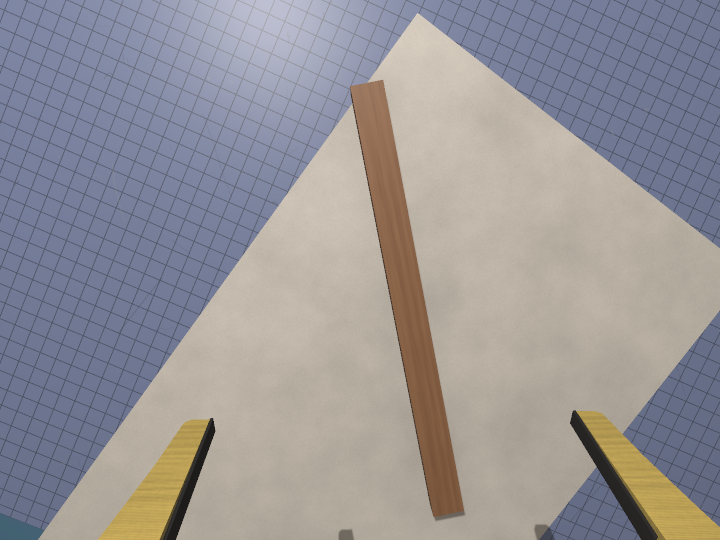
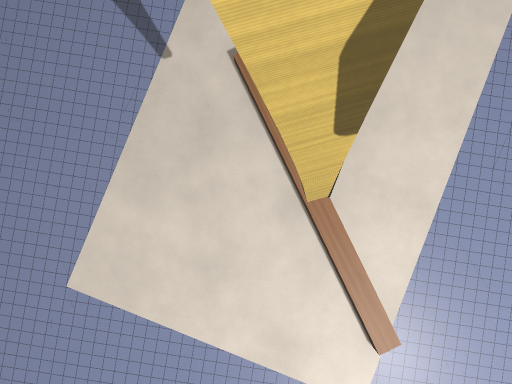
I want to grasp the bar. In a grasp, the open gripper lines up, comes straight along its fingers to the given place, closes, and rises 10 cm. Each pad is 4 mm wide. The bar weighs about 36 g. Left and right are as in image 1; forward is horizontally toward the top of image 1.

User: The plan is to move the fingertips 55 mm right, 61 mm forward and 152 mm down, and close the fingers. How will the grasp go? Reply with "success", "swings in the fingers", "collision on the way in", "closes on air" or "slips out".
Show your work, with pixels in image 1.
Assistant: Open fingertips: [385, 215] and [545, 213]
Their height above the table: 6 mm
Way in: a finger hits the bar at [386, 222].
Answer: collision on the way in
